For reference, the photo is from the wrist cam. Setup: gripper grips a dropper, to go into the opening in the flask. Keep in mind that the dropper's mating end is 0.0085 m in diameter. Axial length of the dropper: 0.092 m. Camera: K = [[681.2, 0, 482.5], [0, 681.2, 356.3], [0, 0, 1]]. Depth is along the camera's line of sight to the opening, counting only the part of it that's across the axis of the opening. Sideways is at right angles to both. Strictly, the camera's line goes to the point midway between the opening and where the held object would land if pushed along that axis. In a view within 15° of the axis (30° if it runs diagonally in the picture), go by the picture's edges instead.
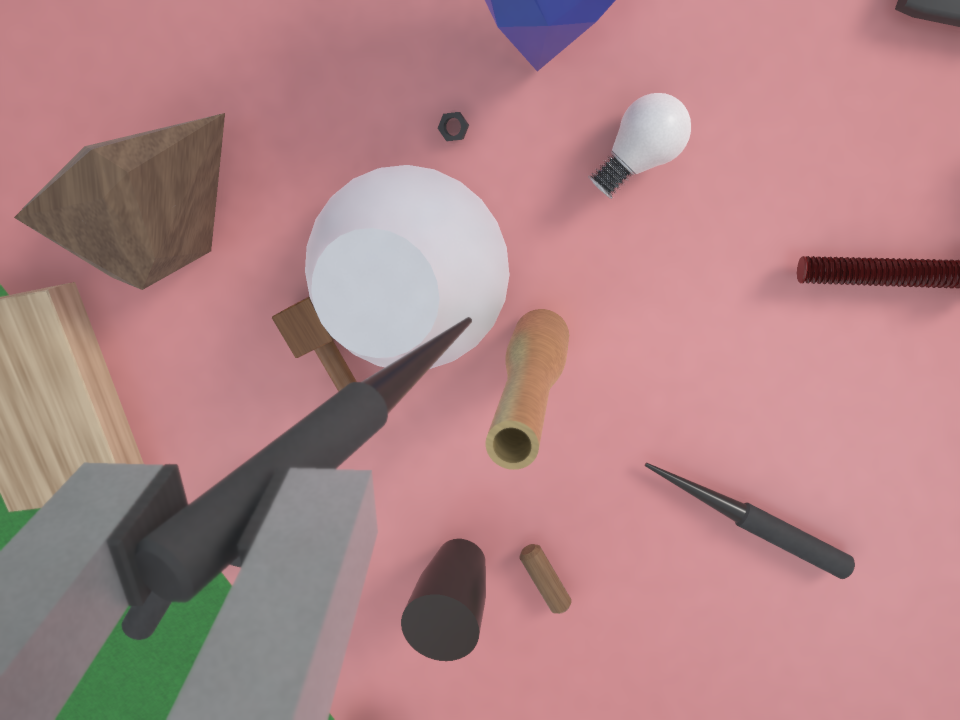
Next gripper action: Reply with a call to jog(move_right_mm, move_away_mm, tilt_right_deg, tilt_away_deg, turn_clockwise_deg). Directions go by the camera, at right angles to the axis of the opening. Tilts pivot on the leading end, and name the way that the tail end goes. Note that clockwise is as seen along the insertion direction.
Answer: jog(22.0, 27.9, 13, -14, 0)
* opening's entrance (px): [512, 445]
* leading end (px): [469, 320]
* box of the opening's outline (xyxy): [492, 427, 531, 462]
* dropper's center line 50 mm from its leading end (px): [346, 421]
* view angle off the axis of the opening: 26°
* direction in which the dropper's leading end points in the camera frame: [0.43, -0.41, 0.80]
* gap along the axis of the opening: 2.9 mm
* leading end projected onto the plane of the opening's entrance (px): [471, 317]
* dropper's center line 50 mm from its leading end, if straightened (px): [418, 394]
